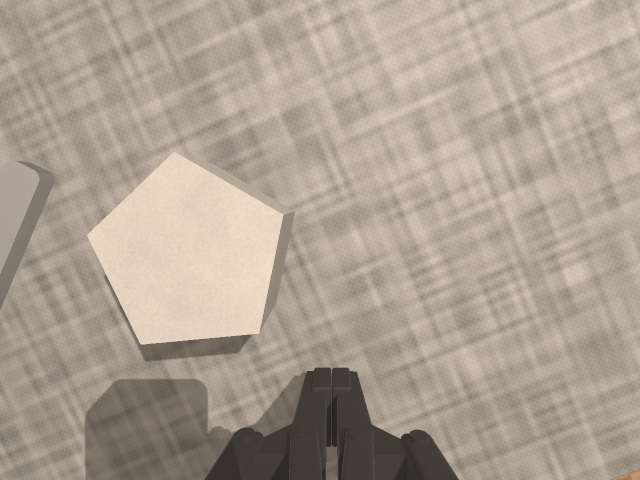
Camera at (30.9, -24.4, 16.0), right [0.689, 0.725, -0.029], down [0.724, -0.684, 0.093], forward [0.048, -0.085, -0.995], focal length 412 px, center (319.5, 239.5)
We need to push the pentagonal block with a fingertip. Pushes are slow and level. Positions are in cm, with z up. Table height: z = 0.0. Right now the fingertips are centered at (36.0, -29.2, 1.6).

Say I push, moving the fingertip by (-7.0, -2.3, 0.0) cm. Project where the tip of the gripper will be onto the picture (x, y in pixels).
(150, 298)

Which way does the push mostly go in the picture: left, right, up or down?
left

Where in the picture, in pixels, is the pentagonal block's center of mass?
(208, 249)

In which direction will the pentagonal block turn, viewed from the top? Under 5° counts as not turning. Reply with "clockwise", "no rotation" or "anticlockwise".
clockwise
